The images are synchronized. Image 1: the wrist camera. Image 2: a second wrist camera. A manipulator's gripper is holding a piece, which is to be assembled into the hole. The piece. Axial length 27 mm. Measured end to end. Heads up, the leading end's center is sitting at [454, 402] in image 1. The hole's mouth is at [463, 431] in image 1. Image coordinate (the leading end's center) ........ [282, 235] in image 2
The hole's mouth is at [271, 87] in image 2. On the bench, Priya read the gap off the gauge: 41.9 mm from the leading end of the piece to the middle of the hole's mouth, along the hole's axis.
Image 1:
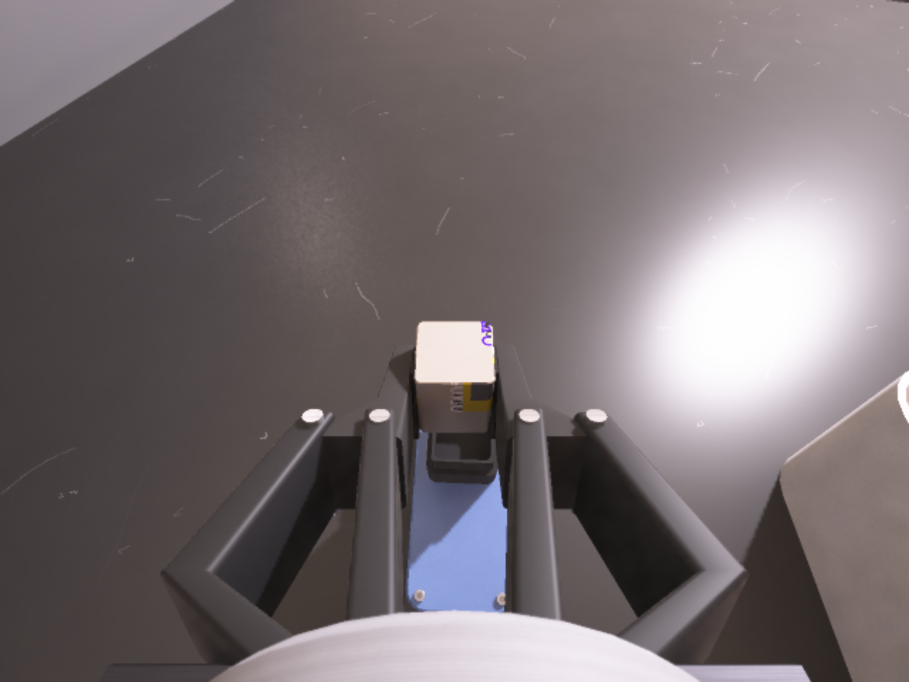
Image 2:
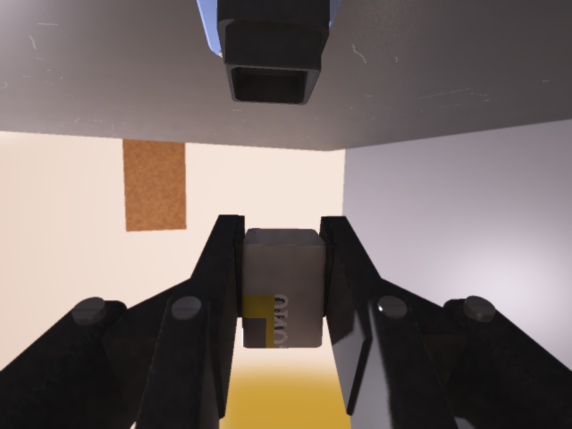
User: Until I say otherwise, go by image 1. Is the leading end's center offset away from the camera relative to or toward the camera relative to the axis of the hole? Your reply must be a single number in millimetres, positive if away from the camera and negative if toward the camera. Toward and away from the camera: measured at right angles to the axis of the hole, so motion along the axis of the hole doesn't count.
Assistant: -4.6

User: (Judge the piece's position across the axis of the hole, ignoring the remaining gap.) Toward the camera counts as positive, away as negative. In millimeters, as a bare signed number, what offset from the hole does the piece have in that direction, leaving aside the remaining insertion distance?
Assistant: 4.6

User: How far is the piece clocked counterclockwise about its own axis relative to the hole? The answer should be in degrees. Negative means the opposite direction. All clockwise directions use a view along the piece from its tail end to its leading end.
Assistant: 2

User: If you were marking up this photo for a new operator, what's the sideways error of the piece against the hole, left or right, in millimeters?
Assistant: Left, 3.4 mm

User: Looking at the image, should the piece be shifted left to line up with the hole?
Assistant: No

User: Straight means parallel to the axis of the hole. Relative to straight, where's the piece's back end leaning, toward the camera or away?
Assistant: It's leaning away from the camera.
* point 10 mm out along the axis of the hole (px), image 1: [464, 423]
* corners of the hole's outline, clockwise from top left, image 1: [437, 404], [491, 406], [491, 460], [433, 458]
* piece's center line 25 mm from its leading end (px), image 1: [454, 354]
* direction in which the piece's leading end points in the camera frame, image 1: [0.00, 0.62, 0.79]
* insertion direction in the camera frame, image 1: [0.00, 0.48, 0.88]
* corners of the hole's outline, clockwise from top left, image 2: [229, 66], [315, 71], [303, 103], [235, 100]
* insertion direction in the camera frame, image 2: [0.01, -1.00, 0.02]
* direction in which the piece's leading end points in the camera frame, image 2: [0.02, -0.99, -0.14]
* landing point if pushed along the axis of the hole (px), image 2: [284, 80]
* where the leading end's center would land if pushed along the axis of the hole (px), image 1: [454, 442]

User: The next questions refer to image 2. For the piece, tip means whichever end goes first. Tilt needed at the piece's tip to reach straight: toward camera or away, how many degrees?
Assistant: Away, 10°
